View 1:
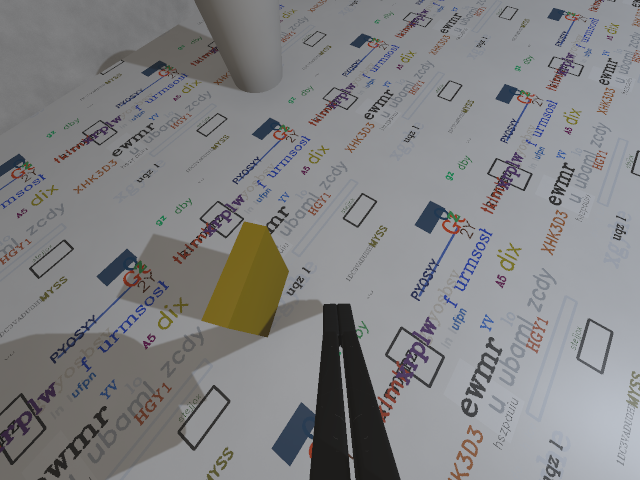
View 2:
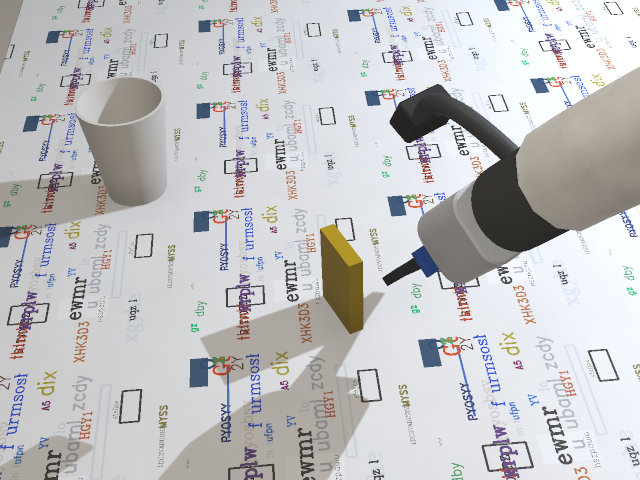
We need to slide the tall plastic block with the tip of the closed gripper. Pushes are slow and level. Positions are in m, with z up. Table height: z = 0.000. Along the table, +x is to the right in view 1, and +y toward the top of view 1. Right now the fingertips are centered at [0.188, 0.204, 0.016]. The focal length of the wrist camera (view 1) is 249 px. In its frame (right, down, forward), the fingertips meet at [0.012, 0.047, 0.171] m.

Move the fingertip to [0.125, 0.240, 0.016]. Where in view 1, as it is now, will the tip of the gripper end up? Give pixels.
[251, 259]

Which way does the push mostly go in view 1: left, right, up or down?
left

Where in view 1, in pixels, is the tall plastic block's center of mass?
[257, 288]

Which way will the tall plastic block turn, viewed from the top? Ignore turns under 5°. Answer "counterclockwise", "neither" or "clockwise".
counterclockwise

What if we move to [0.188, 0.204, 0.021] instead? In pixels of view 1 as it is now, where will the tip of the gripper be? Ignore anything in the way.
[337, 307]

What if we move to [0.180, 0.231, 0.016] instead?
[325, 271]
